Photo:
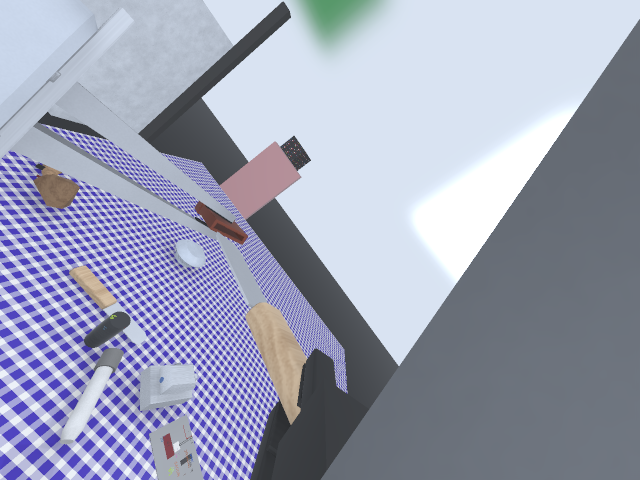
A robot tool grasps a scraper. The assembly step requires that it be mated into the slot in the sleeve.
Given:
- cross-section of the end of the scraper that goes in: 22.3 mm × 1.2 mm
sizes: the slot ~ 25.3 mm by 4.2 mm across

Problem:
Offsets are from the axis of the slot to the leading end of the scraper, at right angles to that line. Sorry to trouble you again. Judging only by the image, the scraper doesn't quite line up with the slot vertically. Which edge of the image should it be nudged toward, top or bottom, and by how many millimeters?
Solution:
Bottom, 9.3 mm

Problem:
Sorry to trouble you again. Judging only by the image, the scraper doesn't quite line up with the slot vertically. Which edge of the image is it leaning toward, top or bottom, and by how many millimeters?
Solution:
Top, 9.3 mm

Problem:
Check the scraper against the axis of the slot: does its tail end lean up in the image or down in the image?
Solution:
Down

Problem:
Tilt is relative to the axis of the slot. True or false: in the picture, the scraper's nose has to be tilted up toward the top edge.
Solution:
False

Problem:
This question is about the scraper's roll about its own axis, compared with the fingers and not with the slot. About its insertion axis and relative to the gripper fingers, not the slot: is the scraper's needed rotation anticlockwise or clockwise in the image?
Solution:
anticlockwise

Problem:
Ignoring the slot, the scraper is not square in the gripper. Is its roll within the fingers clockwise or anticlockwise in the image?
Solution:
Clockwise

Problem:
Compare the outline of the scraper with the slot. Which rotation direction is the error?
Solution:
Clockwise

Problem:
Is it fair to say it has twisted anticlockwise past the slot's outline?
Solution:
No

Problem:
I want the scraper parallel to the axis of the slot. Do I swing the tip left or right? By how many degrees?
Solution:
Left, 2°

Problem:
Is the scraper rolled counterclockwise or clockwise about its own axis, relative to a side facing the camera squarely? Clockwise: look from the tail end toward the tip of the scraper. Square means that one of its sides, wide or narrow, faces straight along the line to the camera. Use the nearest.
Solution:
Counterclockwise
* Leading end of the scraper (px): [225, 238]
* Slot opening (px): [230, 232]
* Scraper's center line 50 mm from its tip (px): [250, 288]
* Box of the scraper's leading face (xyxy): [216, 231, 233, 244]
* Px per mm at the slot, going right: 1.3
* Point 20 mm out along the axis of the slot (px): [238, 243]
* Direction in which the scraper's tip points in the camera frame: [-0.53, -0.54, 0.65]
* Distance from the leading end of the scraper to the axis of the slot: 12.9 mm
